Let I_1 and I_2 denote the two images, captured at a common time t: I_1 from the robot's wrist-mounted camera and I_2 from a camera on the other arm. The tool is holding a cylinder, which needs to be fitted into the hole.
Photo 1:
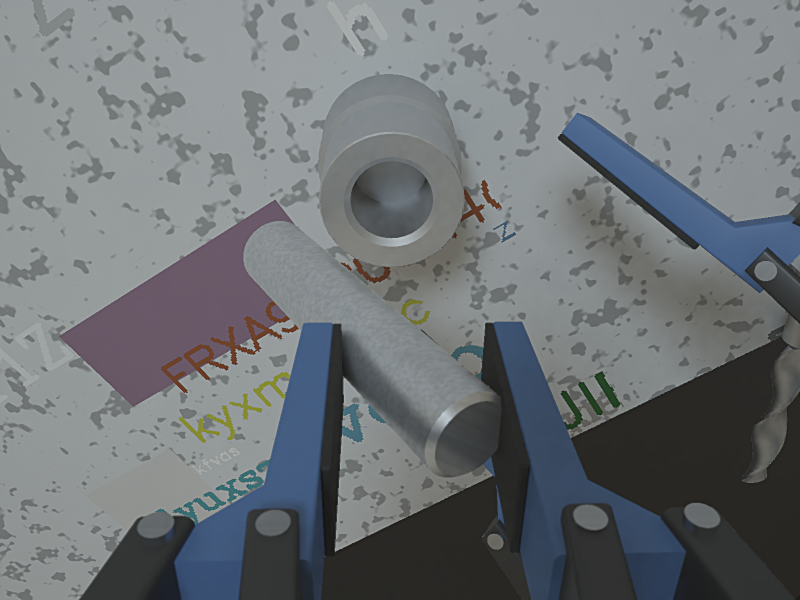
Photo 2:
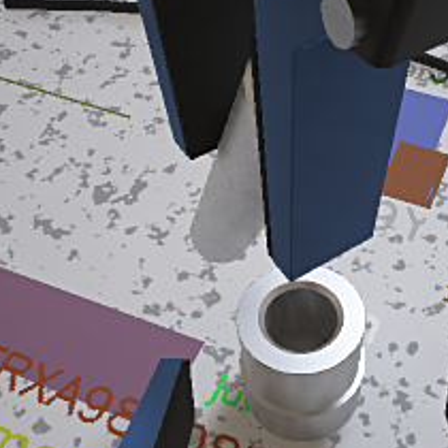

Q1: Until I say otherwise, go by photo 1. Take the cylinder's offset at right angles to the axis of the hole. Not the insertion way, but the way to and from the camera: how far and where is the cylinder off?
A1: 12.1 mm too far from the camera
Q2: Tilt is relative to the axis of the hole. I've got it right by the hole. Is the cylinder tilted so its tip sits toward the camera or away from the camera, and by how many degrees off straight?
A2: Tip away from the camera, 6°
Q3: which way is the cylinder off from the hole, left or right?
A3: left
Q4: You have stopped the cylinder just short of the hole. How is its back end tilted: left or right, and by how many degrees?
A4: Right, 29°
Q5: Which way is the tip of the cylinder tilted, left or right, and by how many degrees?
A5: Left, 29 degrees
